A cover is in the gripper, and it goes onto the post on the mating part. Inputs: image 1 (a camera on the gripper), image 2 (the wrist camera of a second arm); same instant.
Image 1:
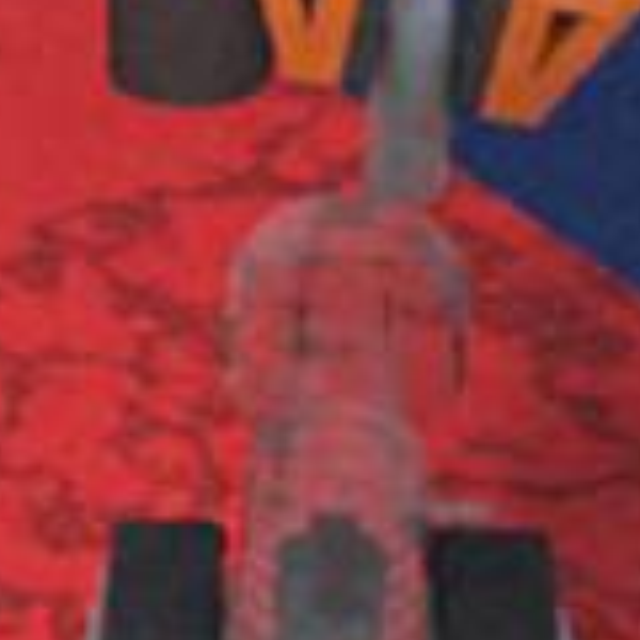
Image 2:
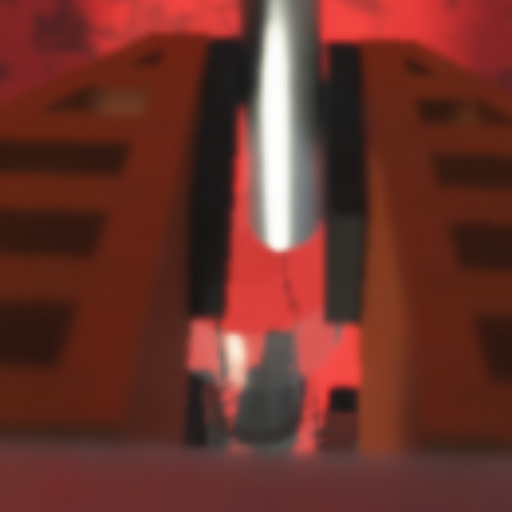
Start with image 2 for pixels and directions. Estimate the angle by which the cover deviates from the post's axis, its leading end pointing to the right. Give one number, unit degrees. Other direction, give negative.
-1
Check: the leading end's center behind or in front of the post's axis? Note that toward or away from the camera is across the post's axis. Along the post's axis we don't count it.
Behind
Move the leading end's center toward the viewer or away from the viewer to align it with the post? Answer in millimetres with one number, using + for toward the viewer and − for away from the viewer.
4.2
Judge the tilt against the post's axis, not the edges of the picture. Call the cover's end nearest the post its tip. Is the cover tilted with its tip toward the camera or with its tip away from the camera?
It's tilted 3° with its tip away from the camera.
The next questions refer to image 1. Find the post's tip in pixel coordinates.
(406,173)
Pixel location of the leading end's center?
(345,294)
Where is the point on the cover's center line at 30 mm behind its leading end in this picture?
(332,566)
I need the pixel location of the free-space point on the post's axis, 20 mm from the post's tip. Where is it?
(397,336)
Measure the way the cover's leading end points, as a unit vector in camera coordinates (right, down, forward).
[0.11, -0.69, 0.72]
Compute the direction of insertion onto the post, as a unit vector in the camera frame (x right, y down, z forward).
[0.13, -0.72, 0.68]
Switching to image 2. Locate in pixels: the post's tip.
(284,218)
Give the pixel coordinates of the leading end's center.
(252,256)
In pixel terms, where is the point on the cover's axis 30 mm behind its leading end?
(264,446)
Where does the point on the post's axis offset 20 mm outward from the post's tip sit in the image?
(287,356)
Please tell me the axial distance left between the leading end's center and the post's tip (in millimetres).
10.5 mm
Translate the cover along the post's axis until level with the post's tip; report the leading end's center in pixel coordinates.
(248,180)
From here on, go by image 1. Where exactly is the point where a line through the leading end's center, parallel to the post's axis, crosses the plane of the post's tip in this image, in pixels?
(353,212)
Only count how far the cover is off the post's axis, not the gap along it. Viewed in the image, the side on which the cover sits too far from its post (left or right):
Left
